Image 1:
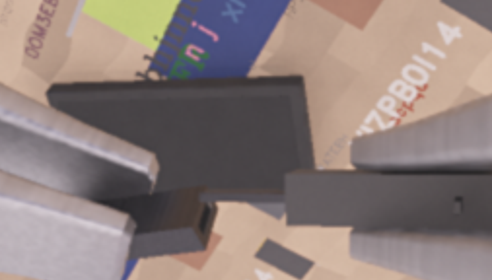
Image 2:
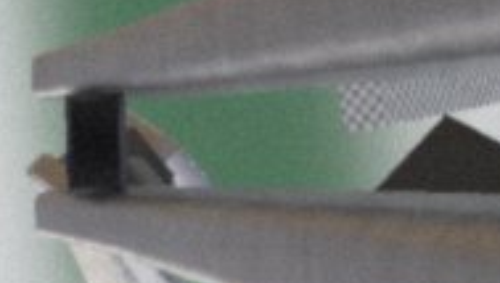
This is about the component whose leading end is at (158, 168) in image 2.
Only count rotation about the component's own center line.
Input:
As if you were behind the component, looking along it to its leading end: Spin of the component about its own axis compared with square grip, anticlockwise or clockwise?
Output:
anticlockwise
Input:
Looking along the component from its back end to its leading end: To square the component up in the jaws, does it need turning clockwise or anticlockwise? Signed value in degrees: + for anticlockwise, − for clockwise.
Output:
-7
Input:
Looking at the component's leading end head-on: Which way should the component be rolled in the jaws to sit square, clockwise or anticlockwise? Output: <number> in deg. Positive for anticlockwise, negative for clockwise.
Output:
7
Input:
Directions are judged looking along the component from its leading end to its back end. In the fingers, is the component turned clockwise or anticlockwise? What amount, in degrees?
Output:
clockwise, 7 degrees
